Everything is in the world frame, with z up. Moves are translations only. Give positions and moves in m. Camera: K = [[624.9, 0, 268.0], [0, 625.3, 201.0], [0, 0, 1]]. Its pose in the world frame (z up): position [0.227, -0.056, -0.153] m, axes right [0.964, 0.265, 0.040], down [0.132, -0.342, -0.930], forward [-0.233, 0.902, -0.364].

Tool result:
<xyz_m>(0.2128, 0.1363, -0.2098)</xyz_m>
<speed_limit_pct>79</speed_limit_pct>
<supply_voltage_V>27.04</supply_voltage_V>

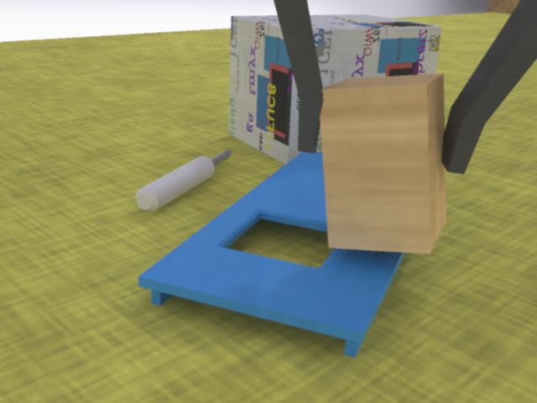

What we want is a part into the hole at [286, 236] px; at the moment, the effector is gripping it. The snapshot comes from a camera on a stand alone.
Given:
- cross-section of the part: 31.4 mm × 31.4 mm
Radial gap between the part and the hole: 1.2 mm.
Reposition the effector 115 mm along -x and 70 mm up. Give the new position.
(0.0978, 0.1363, -0.1398)
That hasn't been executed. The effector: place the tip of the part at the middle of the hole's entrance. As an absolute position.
(0.1789, 0.1353, -0.2154)
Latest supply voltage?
27.04 V
